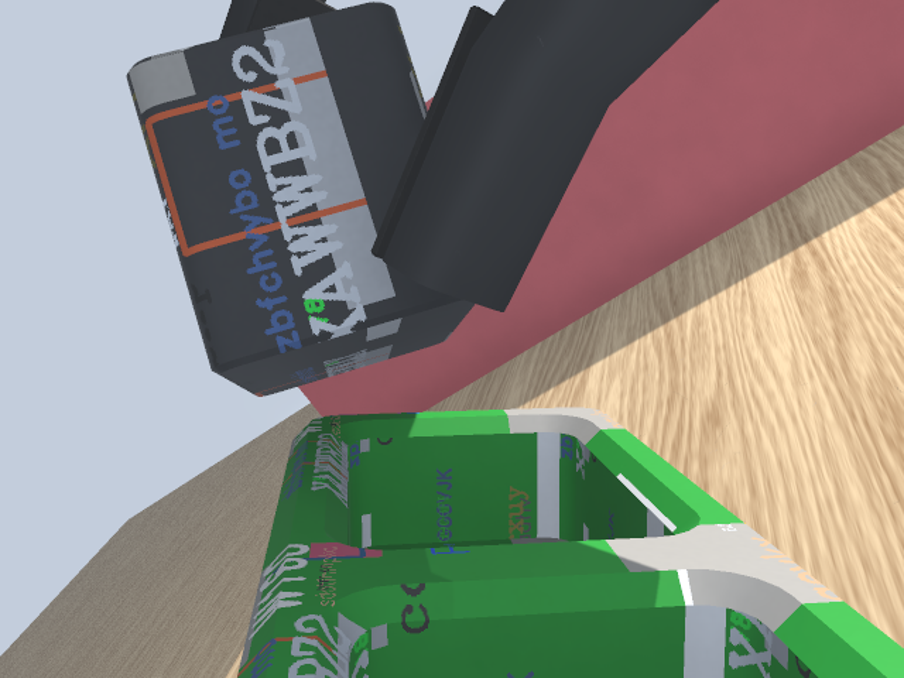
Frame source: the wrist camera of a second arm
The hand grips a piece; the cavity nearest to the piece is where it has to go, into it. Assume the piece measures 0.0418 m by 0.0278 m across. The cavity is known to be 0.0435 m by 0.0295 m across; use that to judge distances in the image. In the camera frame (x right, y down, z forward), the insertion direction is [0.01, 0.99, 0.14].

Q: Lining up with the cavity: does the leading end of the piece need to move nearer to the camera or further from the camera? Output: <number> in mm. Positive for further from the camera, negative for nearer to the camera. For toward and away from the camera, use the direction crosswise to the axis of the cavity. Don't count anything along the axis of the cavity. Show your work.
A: Leading end at [353, 354], cavity at [484, 465]
Gap along the axis ≈ 10.7 mm
Pushed straight in, it lands at [355, 443]
Its miss has a component of 24.6 px further from the camera
Scale that way ≈ 2.31 px/mm
Offset = 24.6 / 2.31 = 10.6 mm
Answer: -10.6
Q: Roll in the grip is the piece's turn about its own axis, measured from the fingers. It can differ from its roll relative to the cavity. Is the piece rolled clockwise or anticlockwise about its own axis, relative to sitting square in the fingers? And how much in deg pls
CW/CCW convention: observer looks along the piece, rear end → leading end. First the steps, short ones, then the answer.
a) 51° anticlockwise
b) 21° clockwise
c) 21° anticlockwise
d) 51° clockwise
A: Across its leading end, its midline runs from [242, 387] to [460, 322]
Square in the fingers, that would run from [244, 382] to [449, 329]
So it's rolled about 21° clockwise
Answer: b
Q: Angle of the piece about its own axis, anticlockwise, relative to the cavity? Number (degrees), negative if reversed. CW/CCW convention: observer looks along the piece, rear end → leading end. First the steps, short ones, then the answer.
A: Across its leading end, its midline runs from [242, 387] to [460, 322]
Matched to the cavity, that would run from [242, 388] to [461, 321]
So it's rolled about 2° anticlockwise
Answer: 2
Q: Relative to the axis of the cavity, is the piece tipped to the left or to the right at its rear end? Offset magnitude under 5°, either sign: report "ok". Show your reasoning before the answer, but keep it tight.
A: Leading end at [353, 354]
30 mm back along its center line: [280, 116]
If it were straight, that would be at [347, 91]
The difference has a component of 73.3 px to the left
At about 8.65 px/mm, that's 73.3 / 8.65 = 8.5 mm
Its rear end leans asin(8.5 / 30) = 16° that way, so its leading end points to the right
Answer: Left
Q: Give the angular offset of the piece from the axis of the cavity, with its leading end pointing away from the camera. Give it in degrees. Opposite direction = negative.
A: -14
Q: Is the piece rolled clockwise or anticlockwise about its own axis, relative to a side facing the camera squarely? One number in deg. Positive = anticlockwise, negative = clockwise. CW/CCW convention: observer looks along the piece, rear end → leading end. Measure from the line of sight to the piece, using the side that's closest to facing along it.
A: 2
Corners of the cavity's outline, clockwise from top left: [347, 424], [570, 416], [690, 527], [347, 543]
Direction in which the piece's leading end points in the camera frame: [0.30, 0.95, -0.09]
